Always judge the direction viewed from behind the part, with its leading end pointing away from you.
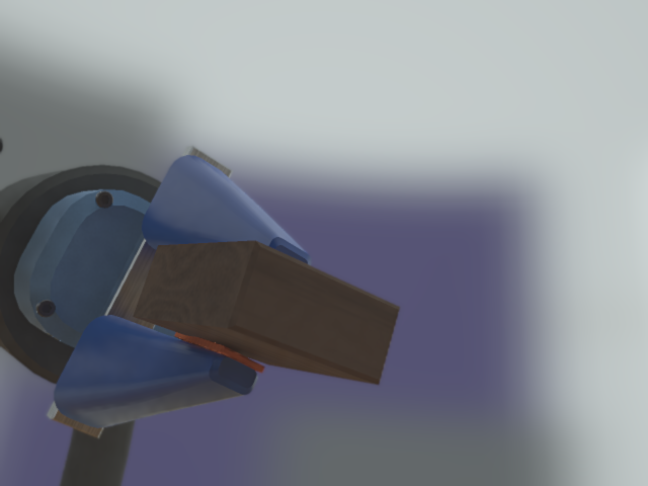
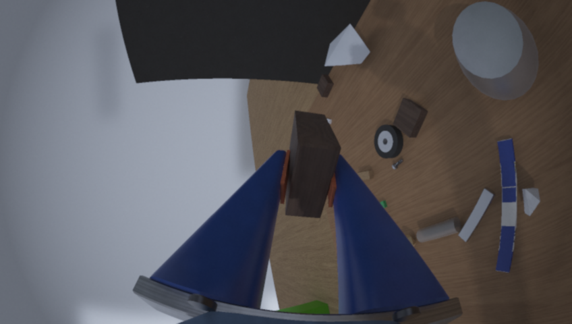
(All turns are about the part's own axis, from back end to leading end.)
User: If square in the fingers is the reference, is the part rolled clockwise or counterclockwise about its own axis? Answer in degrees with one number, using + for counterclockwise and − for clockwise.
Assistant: -6
